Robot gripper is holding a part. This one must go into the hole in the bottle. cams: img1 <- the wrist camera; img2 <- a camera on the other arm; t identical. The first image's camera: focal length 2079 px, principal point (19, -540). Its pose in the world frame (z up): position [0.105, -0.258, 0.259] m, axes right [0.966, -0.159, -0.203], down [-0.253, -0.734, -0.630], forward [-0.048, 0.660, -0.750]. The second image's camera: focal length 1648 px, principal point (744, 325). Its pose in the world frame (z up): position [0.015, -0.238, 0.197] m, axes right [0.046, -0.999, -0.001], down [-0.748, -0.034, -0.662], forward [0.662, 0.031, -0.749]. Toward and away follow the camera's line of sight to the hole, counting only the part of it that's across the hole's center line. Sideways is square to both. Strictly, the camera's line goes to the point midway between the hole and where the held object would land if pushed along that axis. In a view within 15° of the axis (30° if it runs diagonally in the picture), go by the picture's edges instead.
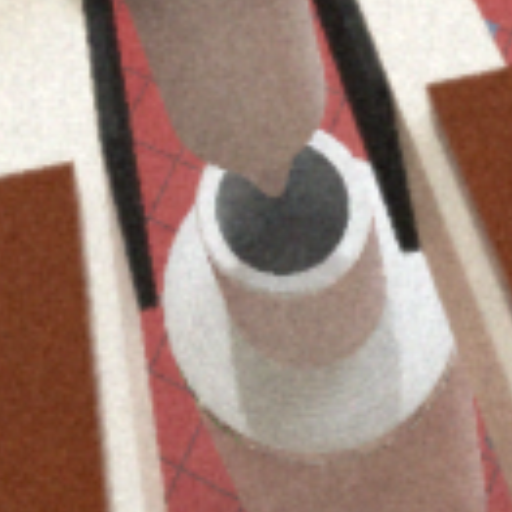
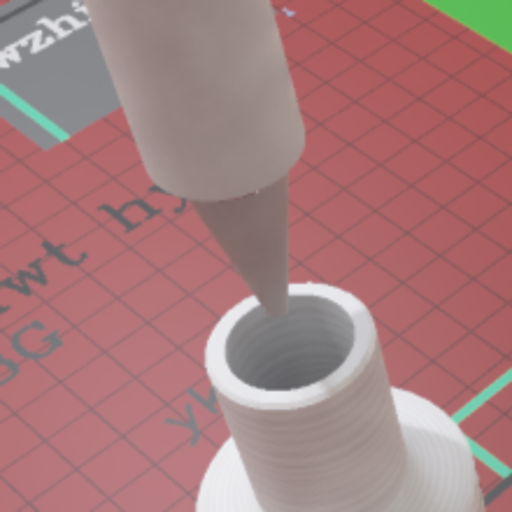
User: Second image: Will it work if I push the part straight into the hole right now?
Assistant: Yes. It's lined up and straight, so push it straight in.
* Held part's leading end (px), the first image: (273, 186)
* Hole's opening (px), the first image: (281, 206)
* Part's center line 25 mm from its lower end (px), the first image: (233, 50)
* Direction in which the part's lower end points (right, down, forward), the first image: [0.20, 0.63, 0.75]
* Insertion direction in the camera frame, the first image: [0.20, 0.63, 0.75]
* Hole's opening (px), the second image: (290, 341)
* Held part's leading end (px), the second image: (278, 311)
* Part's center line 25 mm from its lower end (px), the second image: (201, 70)
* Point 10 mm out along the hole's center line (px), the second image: (263, 257)
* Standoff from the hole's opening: 0.40 cm
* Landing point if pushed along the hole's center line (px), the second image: (288, 343)
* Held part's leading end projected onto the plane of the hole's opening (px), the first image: (279, 205)
